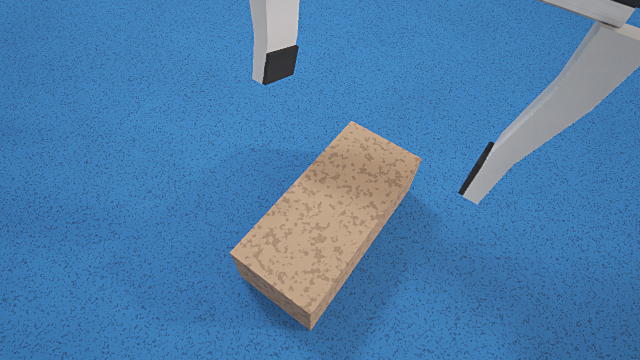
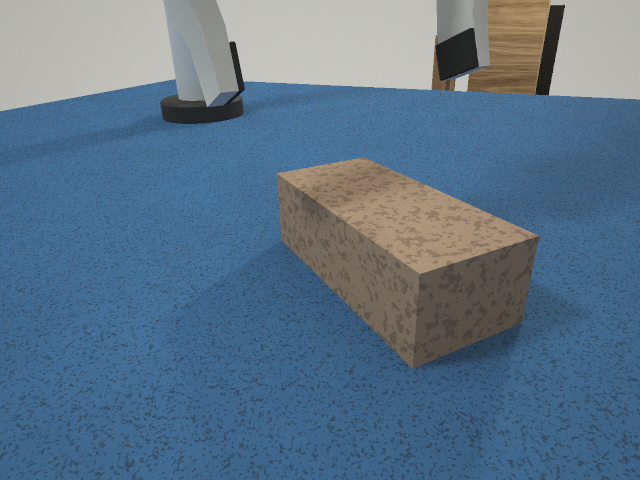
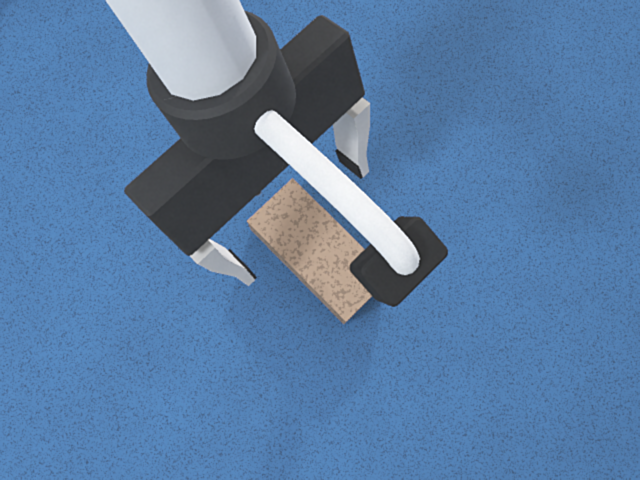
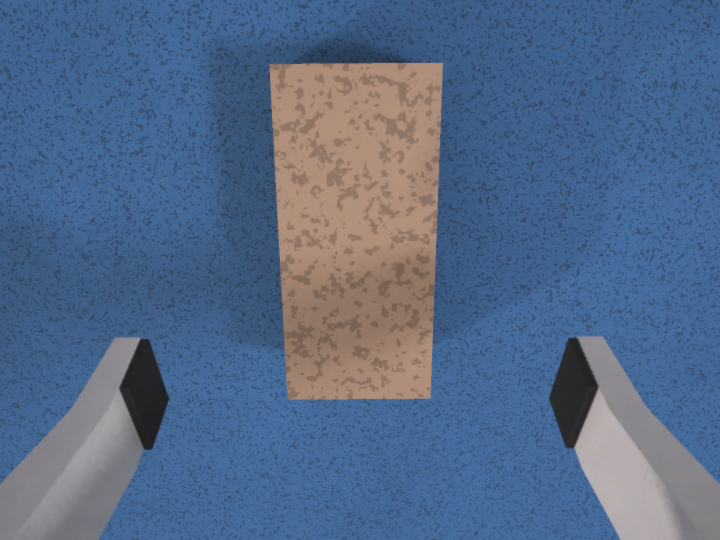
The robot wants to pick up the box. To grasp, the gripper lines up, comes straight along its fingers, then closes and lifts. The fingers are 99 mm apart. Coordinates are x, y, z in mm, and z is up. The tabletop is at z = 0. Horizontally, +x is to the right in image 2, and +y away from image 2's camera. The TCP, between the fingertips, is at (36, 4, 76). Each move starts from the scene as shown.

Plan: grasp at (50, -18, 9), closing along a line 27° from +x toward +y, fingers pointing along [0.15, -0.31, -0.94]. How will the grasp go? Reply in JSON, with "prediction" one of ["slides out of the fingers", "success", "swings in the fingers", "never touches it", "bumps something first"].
{"prediction": "success"}

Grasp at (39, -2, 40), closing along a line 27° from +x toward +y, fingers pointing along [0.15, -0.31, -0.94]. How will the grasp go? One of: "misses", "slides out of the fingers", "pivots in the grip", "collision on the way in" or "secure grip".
misses

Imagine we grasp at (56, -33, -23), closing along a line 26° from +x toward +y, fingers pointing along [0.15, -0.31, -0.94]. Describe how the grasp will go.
A finger hits the table on the way in.

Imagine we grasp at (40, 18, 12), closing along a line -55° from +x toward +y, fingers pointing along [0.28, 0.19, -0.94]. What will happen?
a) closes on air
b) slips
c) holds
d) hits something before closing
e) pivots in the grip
d

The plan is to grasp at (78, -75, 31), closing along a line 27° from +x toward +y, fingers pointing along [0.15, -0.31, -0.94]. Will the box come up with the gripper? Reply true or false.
false

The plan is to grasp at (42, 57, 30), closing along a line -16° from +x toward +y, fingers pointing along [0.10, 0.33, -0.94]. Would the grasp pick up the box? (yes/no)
no

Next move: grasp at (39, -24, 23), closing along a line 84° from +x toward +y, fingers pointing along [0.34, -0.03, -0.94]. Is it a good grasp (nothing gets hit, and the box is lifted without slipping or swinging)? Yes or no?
No

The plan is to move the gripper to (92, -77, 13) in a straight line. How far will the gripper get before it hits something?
All the way

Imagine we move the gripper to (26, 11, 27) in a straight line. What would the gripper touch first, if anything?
Nothing
